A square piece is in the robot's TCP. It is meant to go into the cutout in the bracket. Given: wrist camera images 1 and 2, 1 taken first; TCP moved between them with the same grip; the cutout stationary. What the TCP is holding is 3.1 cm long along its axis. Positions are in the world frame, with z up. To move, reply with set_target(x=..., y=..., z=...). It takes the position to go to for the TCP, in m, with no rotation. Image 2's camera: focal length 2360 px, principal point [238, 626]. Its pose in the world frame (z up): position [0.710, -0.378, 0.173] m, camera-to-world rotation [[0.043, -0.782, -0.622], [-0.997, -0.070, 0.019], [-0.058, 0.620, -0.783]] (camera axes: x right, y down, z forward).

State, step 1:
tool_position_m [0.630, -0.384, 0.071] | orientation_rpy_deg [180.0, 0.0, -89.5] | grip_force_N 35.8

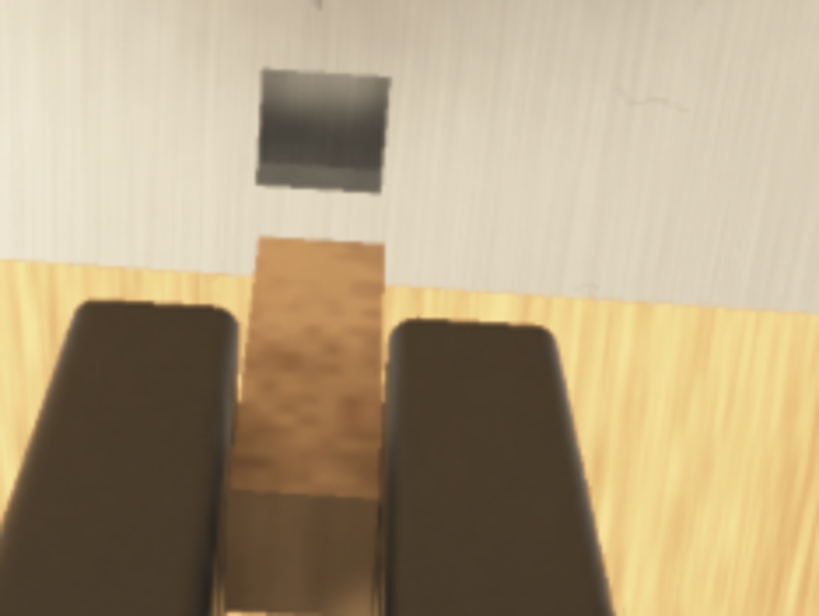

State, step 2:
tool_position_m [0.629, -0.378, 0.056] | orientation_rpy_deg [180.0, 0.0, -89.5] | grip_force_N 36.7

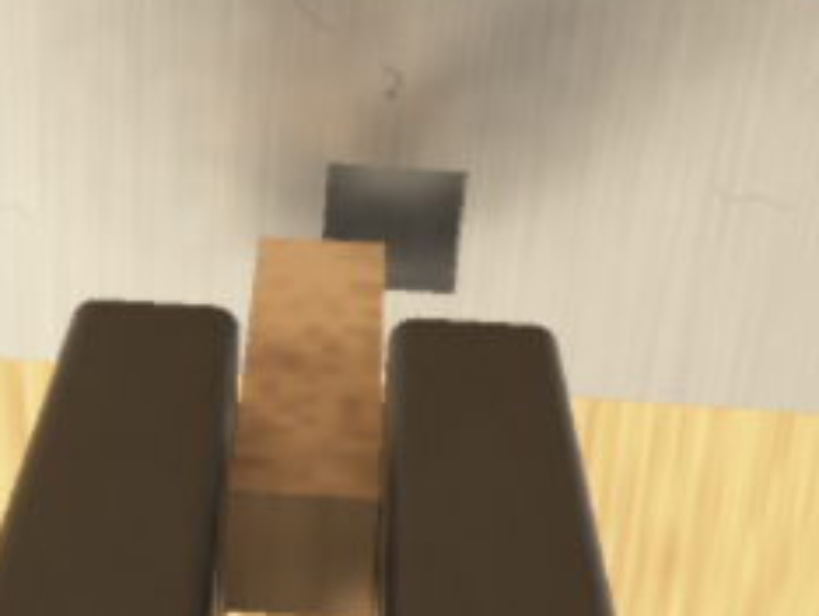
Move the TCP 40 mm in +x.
set_target(x=0.669, y=-0.378, z=0.056)

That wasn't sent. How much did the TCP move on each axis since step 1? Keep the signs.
[-0.001, 0.006, -0.015]
